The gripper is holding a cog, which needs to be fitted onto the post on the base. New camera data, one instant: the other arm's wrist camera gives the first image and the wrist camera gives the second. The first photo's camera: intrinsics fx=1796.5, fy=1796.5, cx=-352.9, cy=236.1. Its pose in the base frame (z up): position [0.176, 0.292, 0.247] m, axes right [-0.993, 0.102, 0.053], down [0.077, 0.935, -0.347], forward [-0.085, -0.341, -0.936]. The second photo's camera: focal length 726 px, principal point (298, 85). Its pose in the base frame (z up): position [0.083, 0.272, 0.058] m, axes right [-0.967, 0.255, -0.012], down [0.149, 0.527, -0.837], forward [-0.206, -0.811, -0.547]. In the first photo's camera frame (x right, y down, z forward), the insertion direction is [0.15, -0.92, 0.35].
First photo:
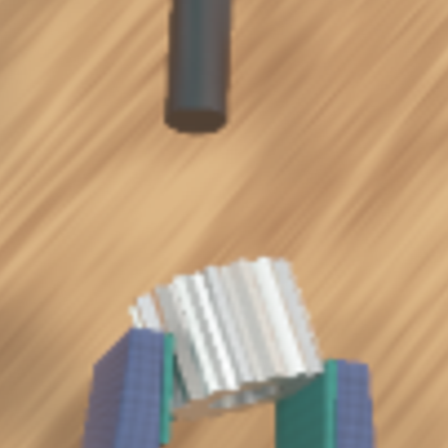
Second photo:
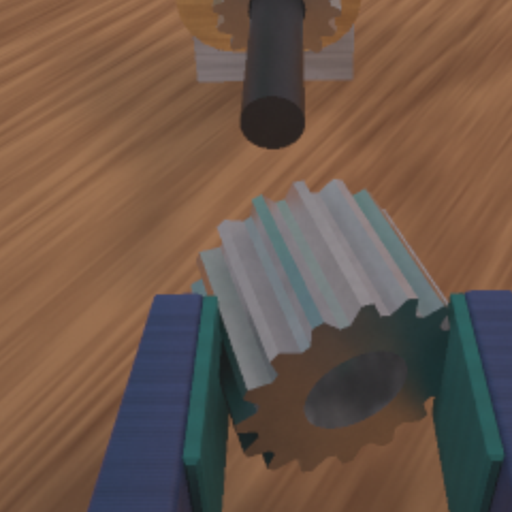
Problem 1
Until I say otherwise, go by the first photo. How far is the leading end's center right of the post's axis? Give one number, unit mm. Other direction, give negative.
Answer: 3.0
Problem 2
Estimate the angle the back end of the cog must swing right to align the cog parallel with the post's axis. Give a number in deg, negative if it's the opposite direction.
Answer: -19
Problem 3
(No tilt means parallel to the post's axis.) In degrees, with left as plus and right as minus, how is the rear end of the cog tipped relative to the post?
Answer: -19°
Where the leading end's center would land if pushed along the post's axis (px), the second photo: (293, 123)
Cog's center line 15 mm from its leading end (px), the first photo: (239, 381)
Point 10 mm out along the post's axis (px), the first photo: (193, 179)
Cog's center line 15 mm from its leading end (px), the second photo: (346, 369)
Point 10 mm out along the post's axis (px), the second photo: (270, 167)
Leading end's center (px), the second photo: (294, 262)
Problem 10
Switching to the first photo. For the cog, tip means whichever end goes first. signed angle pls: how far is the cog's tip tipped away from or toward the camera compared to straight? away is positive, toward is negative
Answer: -7°
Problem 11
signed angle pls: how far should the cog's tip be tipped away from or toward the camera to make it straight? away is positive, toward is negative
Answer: +7°
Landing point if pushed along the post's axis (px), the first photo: (215, 124)
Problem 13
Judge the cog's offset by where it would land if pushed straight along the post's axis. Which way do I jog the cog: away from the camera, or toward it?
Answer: toward
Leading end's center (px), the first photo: (209, 287)
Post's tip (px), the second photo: (272, 123)
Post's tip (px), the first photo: (196, 121)
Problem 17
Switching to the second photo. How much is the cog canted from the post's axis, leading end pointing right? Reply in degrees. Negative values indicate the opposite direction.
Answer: -20
